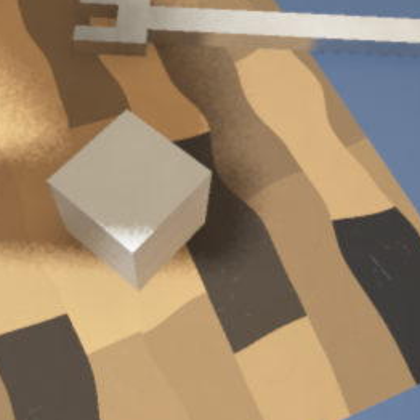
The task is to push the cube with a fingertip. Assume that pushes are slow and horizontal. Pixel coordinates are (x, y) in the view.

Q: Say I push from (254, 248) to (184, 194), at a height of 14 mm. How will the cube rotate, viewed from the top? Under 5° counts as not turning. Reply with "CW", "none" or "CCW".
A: CCW
